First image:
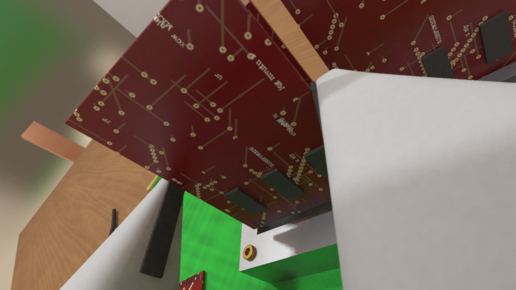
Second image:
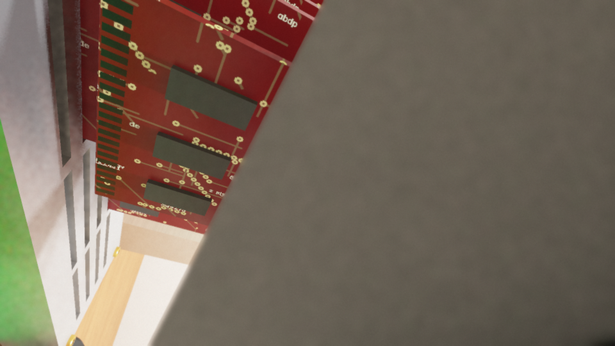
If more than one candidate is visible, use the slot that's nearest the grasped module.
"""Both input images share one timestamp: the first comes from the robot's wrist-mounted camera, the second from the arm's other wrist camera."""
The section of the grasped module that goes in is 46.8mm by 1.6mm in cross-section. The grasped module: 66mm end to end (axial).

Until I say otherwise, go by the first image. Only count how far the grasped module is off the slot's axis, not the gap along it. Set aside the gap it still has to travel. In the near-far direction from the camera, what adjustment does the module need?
Move it farther from the camera.
